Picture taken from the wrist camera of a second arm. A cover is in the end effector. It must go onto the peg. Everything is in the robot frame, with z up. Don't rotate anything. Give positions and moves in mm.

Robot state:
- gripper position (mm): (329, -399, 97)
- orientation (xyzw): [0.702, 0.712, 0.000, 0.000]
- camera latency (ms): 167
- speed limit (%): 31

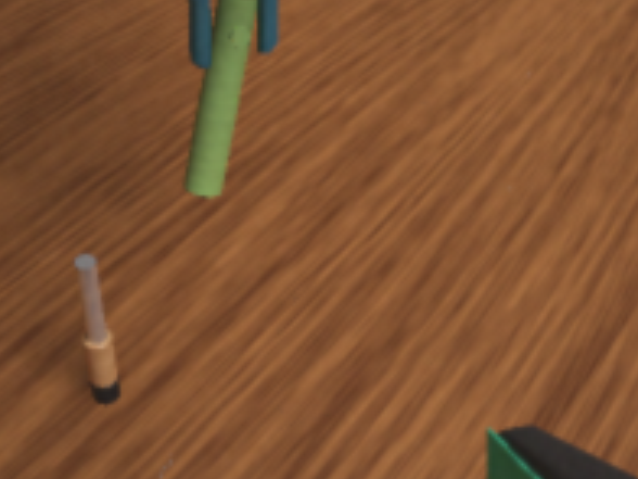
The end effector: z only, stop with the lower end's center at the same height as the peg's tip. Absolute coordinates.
(329, -399, 86)

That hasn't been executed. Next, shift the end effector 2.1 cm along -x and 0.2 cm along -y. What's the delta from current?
(-21, -2, 0)
